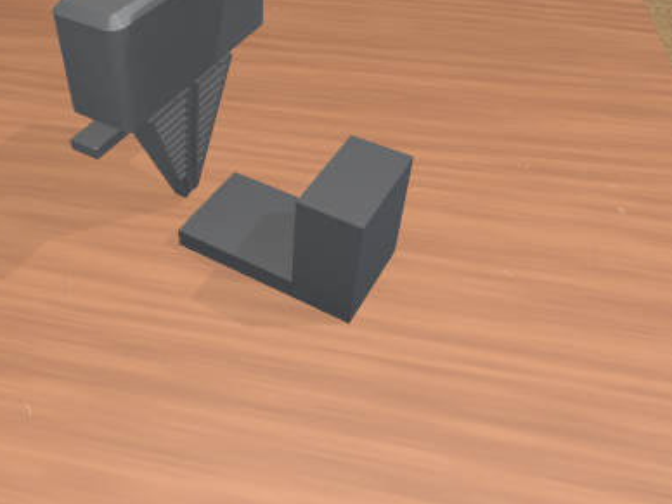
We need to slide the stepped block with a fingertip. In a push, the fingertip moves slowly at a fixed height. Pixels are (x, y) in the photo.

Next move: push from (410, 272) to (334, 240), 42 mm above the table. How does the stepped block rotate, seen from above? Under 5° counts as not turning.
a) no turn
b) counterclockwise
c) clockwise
c
